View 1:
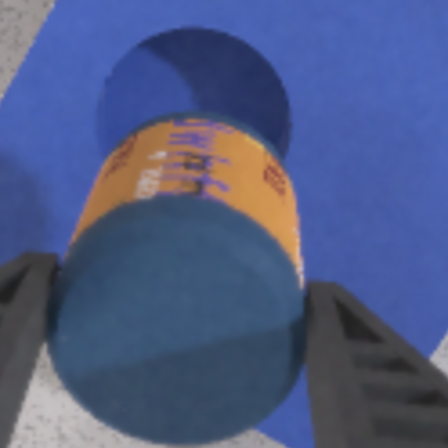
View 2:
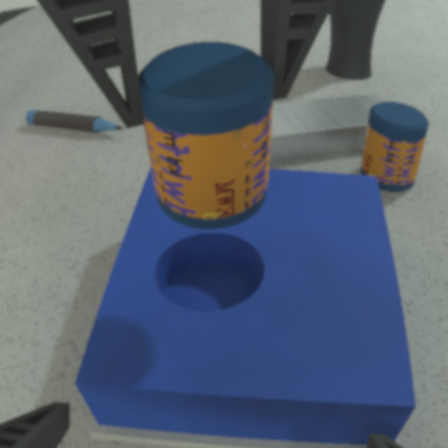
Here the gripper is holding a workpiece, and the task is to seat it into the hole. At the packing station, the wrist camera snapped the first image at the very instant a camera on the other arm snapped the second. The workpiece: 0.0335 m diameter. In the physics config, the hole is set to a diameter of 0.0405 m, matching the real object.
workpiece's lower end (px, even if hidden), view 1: (195, 200)
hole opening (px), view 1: (193, 125)
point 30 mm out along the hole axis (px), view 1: (188, 160)
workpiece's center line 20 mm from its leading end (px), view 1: (186, 256)
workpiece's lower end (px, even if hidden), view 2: (211, 193)
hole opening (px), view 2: (209, 268)
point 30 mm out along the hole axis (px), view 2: (203, 203)
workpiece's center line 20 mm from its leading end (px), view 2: (209, 141)
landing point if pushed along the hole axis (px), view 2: (218, 276)
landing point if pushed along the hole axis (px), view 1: (199, 149)
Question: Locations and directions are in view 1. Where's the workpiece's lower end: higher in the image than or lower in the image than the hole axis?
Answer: lower
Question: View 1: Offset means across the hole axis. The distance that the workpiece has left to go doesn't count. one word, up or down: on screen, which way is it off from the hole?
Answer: down
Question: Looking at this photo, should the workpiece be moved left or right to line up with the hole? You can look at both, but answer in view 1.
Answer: It should be moved left.
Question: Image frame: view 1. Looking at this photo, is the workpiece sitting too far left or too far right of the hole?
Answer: It's sitting too far right.
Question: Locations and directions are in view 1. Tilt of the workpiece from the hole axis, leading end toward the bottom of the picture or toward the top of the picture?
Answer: up
